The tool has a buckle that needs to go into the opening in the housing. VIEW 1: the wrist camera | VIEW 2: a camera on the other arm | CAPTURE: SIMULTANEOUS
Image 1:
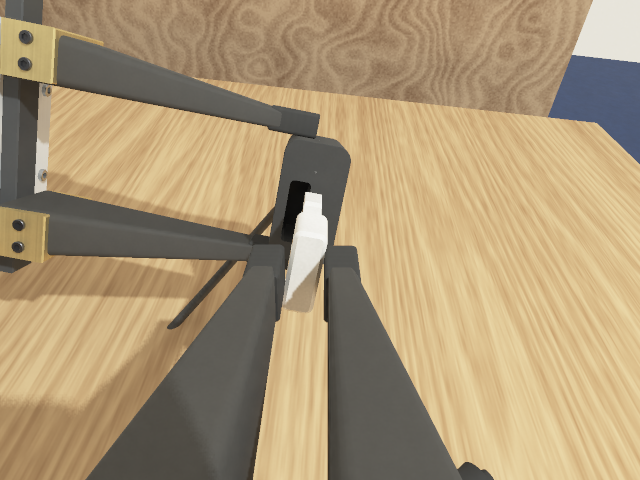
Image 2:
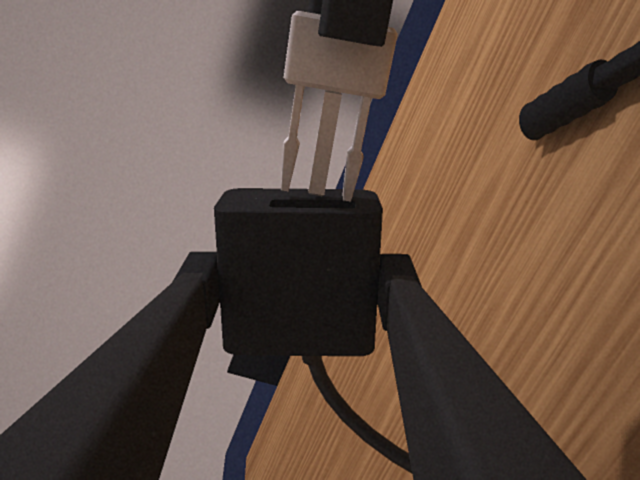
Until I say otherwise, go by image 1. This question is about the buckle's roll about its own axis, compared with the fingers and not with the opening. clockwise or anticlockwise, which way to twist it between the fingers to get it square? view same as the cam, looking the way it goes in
anticlockwise

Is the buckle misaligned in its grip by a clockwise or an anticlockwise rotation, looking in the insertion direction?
Clockwise

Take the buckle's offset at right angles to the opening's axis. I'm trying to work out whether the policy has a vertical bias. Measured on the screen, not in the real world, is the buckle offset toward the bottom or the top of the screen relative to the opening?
Bottom

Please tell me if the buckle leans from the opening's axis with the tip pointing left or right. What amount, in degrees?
right, 2.4 degrees

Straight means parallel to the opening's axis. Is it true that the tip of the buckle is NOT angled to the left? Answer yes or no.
yes

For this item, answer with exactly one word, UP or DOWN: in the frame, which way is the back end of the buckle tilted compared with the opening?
DOWN

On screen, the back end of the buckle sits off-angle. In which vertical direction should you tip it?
Up

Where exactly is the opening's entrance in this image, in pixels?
(295, 212)

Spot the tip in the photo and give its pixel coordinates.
(308, 218)

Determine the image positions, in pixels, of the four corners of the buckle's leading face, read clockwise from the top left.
(305, 191), (322, 194), (312, 243), (296, 240)

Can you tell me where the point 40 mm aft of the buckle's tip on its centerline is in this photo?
(303, 274)

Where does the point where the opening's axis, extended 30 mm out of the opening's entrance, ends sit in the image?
(293, 235)

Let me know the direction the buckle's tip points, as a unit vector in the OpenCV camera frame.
[0.02, -0.41, 0.91]

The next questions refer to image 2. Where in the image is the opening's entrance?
(312, 203)

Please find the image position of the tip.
(316, 192)

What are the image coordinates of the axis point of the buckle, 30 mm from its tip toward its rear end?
(337, 68)

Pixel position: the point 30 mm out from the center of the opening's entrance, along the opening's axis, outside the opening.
(313, 74)

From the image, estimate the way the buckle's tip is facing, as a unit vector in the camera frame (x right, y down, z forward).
[-0.16, 0.92, 0.36]

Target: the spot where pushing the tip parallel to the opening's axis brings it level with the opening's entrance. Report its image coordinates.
(316, 198)

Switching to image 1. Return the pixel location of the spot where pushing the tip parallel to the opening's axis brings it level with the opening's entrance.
(308, 217)
